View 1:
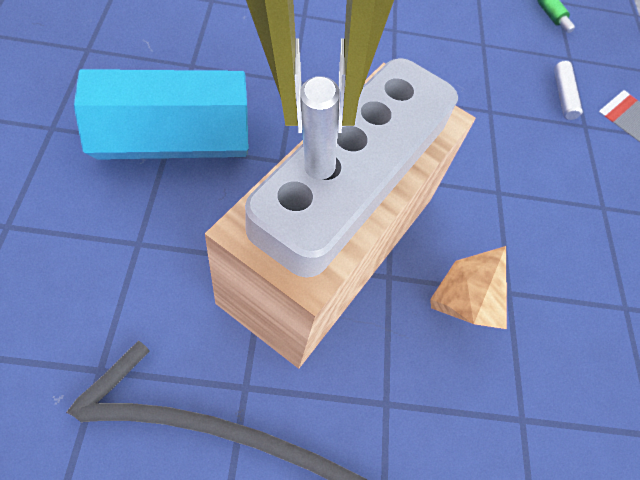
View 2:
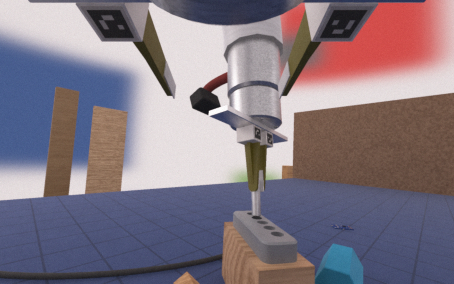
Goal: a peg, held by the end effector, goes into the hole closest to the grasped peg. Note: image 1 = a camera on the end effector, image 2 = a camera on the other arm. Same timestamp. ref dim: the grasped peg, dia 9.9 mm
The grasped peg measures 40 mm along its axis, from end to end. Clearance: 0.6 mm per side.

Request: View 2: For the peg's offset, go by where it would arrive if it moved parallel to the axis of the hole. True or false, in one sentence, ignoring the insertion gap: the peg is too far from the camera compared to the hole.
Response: True, it is too far from the camera.

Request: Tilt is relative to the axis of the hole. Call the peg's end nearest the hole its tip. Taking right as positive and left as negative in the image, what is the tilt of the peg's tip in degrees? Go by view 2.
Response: 4°

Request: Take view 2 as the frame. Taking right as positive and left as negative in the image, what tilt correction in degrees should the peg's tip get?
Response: -4°

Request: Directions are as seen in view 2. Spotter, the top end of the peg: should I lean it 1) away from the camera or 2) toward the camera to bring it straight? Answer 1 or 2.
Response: 2
